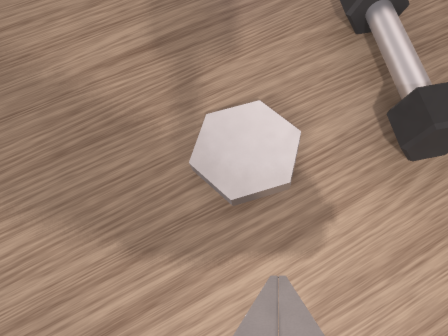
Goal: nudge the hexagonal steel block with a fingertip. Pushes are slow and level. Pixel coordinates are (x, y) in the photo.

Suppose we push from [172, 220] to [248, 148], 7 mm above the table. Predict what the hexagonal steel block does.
It slides along with almost no turn.
